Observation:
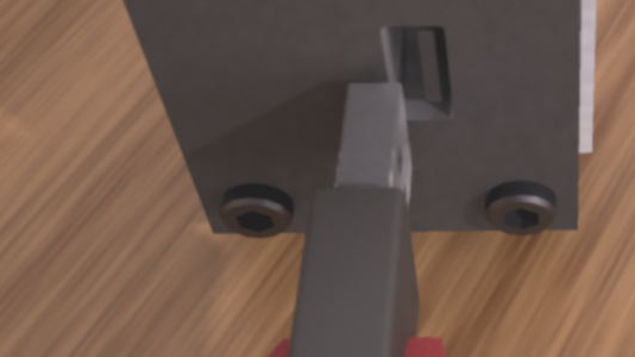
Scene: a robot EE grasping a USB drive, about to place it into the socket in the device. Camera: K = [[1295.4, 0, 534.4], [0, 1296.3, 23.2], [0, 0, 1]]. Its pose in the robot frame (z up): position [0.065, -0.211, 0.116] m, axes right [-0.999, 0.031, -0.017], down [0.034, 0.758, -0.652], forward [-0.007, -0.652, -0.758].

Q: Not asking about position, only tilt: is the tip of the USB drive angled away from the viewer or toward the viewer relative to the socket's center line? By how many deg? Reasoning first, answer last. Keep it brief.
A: Tip at (381, 125)
20 mm back along its center line: (359, 333)
If it were straight, that would be at (361, 337)
The difference has a component of 4.2 px toward the viewer
At about 6.13 px/mm, that's 4.2 / 6.13 = 0.7 mm
Its tail end leans asin(0.7 / 20) = 2° that way, so its tip points away from the viewer
Answer: away, 2°
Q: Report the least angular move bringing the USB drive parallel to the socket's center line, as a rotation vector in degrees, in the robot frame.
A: [-2, 0, 0]
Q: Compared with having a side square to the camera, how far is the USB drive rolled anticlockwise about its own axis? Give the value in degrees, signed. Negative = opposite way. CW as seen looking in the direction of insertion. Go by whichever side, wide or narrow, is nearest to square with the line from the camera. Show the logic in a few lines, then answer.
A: Across its tip, its midline runs from (355, 125) to (407, 125)
Square to the camera, that would run from (355, 123) to (407, 128)
So it's rolled about 9° anticlockwise
Answer: 9
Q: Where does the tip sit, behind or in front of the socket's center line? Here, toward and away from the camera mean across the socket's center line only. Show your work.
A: Tip at (381, 125), socket at (418, 75)
Gap along the axis ≈ 1.9 mm
Pushed straight in, it lands at (382, 108)
Its miss has a component of 35.8 px away from the viewer
Scale that way ≈ 7.08 px/mm
Offset = 35.8 / 7.08 = 5.1 mm
Answer: behind
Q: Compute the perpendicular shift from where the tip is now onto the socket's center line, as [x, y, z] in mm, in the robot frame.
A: [-3.5, 0.1, 4.6]
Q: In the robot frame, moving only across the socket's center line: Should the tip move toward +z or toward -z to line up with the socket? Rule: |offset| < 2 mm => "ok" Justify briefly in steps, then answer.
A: Move to the right ≈ 2.8 mm, along [-0.99, 0.03, -0.15]
Move away from the viewer ≈ -5.1 mm, along [0.15, 0.00, -0.99]
z: 2.8 × -0.15 + -5.1 × -0.99 = 4.6 mm
Answer: +z
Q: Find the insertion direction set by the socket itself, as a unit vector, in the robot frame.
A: [-0.03, -1.00, 0.00]
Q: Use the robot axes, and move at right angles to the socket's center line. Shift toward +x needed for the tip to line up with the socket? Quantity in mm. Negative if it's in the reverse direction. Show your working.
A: Move to the right ≈ 2.8 mm, along [-0.99, 0.03, -0.15]
Move away from the viewer ≈ -5.1 mm, along [0.15, 0.00, -0.99]
x: 2.8 × -0.99 + -5.1 × 0.15 = -3.5 mm
Answer: -3.5
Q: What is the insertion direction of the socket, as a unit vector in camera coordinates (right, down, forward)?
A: [0.00, -0.76, 0.65]
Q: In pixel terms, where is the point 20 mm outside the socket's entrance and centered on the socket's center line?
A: (403, 285)
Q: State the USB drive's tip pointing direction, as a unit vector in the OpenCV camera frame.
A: [0.00, -0.73, 0.68]
